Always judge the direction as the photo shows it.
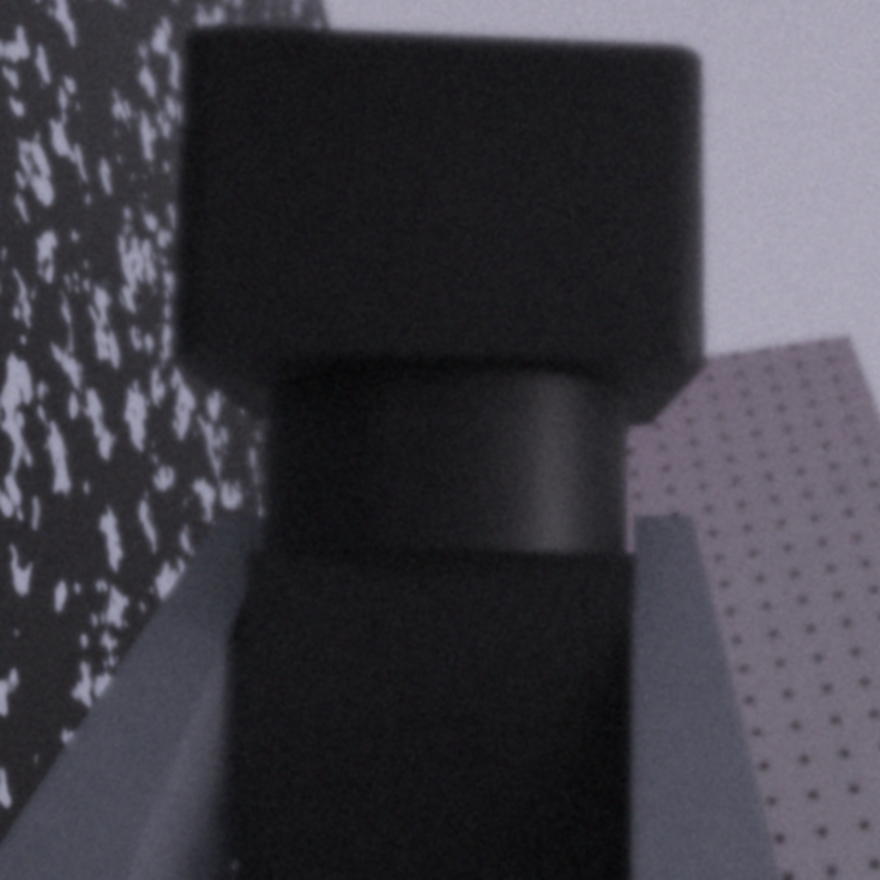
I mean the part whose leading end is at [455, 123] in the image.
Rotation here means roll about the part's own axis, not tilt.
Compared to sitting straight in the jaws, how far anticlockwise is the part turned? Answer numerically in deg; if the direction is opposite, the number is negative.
-6
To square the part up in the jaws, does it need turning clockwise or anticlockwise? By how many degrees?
Anticlockwise, 6 degrees
